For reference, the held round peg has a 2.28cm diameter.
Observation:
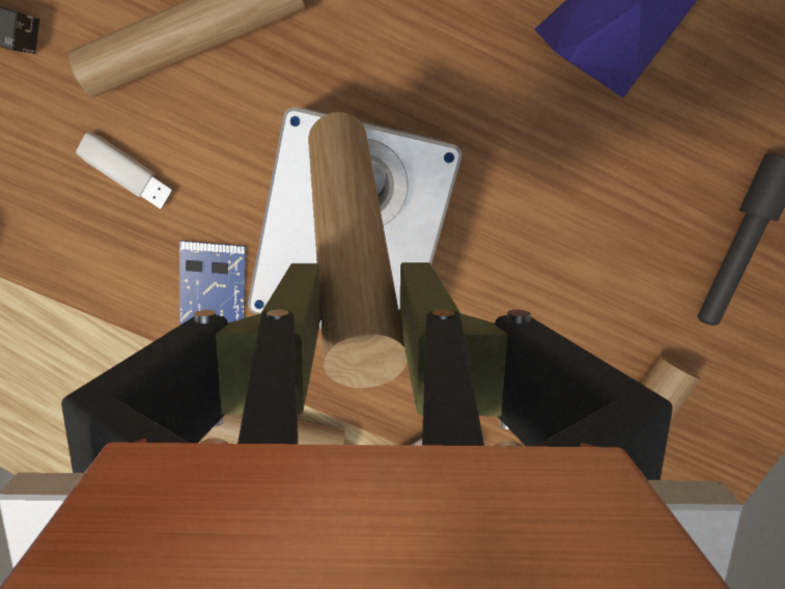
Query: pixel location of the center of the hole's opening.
(362, 186)
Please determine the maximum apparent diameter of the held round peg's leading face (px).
59 px
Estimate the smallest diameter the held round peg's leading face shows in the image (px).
52 px
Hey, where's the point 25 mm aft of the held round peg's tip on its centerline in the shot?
(342, 177)
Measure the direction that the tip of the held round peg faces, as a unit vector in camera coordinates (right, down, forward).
[-0.06, -0.74, 0.67]
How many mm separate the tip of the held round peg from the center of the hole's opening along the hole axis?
Unclear when looking along the axis: roughly 0 to 28 mm. A look from the side would help.
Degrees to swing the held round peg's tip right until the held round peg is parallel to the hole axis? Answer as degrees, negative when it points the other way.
6
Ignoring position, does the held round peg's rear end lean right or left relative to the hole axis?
Right
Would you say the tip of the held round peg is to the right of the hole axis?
No
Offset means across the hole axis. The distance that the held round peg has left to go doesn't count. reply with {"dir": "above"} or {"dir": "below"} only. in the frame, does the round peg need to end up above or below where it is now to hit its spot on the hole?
{"dir": "below"}
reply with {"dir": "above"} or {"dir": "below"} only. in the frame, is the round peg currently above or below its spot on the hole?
{"dir": "above"}
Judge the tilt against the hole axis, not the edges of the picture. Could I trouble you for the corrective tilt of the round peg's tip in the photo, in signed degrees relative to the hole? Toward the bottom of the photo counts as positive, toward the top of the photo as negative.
+29°
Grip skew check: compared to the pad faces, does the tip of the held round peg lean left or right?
Left
